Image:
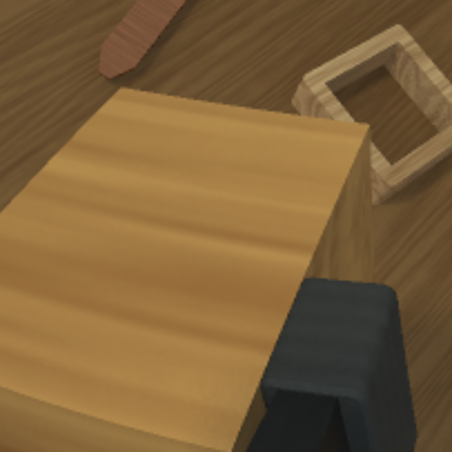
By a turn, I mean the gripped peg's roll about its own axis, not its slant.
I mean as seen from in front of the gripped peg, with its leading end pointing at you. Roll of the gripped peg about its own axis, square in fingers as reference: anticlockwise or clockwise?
anticlockwise
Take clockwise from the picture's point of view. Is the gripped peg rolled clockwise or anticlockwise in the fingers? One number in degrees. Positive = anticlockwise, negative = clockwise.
-4
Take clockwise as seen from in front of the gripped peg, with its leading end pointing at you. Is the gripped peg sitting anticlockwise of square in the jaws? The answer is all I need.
yes
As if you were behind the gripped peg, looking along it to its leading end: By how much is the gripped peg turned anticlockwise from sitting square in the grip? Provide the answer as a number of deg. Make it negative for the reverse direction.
-4
